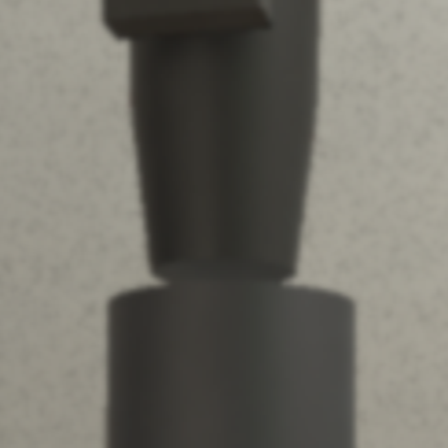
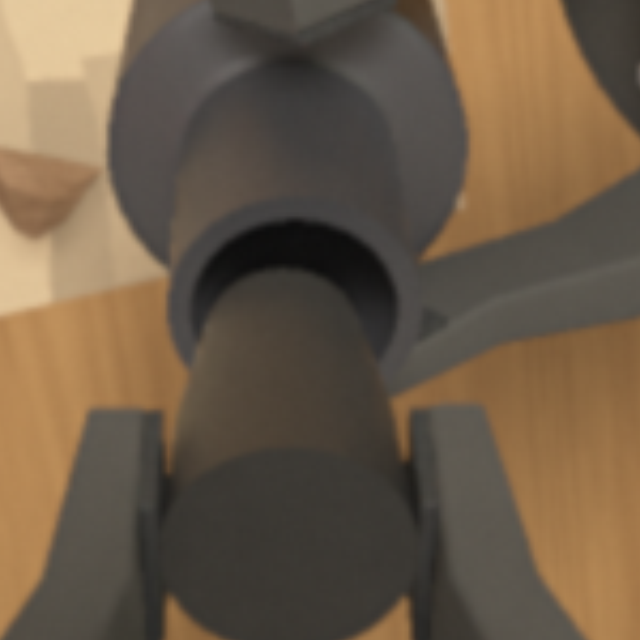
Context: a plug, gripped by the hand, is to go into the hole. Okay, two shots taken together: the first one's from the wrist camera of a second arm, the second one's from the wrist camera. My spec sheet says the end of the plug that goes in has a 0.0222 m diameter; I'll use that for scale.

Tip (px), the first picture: (222, 274)
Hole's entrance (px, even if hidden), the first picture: (231, 304)
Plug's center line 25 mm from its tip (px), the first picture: (224, 67)
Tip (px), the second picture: (282, 339)
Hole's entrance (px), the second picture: (294, 312)
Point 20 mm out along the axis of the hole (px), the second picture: (298, 410)
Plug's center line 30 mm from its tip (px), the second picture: (287, 500)
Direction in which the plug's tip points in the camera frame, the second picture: [0.02, -0.53, 0.85]
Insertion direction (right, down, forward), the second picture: [0.02, -0.53, 0.85]
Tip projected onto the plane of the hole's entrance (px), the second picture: (282, 321)
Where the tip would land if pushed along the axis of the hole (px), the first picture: (222, 306)
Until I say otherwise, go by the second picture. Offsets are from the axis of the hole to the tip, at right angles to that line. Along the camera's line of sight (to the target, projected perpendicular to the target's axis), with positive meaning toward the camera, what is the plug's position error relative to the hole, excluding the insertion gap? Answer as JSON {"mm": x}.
{"mm": -1.2}
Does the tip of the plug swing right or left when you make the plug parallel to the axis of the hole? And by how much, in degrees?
0.0°
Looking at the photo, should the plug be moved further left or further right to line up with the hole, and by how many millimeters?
Further right, 1.4 mm
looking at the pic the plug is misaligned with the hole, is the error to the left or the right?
to the left
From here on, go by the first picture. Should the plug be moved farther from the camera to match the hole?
No
